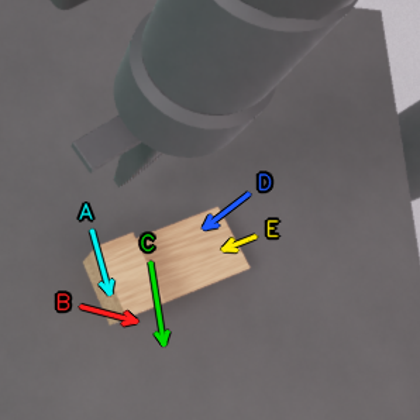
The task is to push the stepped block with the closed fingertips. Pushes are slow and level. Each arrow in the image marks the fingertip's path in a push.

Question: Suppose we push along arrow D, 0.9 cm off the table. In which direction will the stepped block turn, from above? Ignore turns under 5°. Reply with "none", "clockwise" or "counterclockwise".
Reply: none
